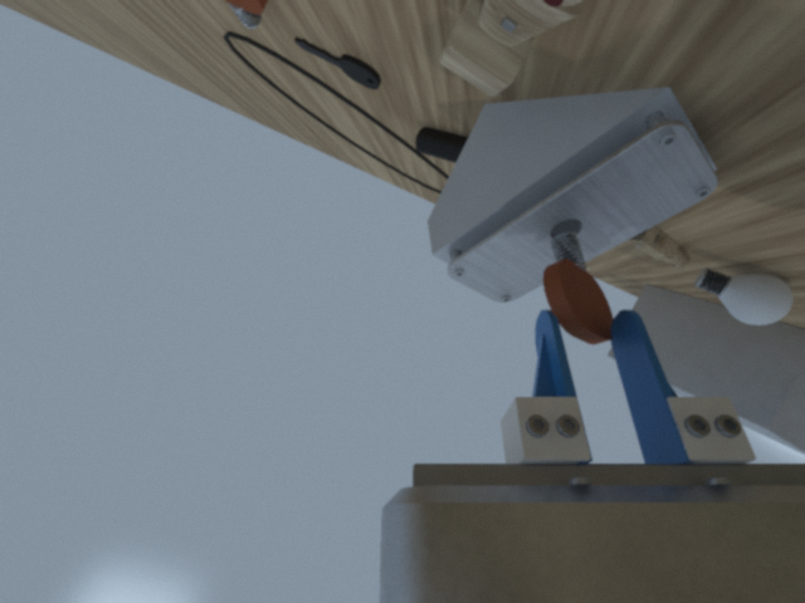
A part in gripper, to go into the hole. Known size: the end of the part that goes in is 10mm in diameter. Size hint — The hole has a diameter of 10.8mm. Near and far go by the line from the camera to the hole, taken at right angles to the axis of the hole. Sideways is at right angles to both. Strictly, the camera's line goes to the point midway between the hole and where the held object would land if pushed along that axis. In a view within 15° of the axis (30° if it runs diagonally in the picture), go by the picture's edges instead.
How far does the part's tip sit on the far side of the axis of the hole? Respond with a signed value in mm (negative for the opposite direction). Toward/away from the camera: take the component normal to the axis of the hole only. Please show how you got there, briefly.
Tip at (564, 239), hole at (566, 230)
Gap along the axis ≈ 1.3 mm
Pushed straight in, it lands at (563, 236)
Its miss has a component of 5.2 px farther from the camera
Scale that way ≈ 1.61 px/mm
Offset = 5.2 / 1.61 = 3.2 mm
So: 3.2
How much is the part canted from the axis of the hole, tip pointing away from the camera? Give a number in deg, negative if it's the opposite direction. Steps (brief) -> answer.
Tip at (564, 239)
30 mm back along its center line: (582, 312)
If it were straight, that would be at (589, 307)
The difference has a component of 3.3 px farther from the camera
At about 1.35 px/mm, that's 3.3 / 1.35 = 2.4 mm
Its rear end leans asin(2.4 / 30) = 5° that way, so its tip points closer to the camera
So: -5
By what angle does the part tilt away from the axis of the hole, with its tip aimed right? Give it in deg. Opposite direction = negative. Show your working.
Tip at (564, 239)
30 mm back along its center line: (582, 312)
If it were straight, that would be at (589, 307)
The difference has a component of 7.7 px left
At about 3.2 px/mm, that's 7.7 / 3.2 = 2.4 mm
Its rear end leans asin(2.4 / 30) = 5° that way, so its tip points right
So: 5
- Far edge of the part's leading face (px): (566, 245)
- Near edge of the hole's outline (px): (563, 221)
